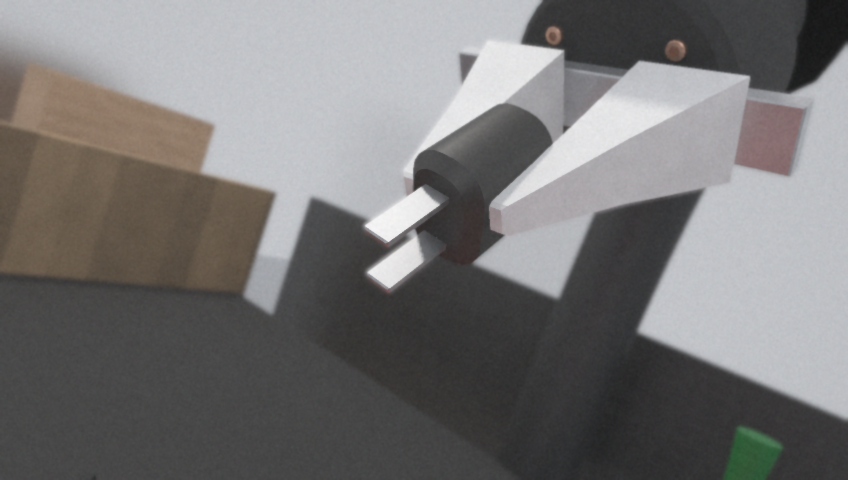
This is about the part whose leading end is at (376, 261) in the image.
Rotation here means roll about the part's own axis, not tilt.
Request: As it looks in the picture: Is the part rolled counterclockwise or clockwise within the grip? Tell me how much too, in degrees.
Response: 13° clockwise
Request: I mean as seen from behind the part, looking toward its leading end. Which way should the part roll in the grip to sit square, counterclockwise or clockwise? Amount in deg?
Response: 13° clockwise
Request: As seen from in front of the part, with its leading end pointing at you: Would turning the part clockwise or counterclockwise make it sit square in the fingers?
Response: Counterclockwise
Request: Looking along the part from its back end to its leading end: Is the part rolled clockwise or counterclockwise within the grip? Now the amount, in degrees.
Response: 13° counterclockwise
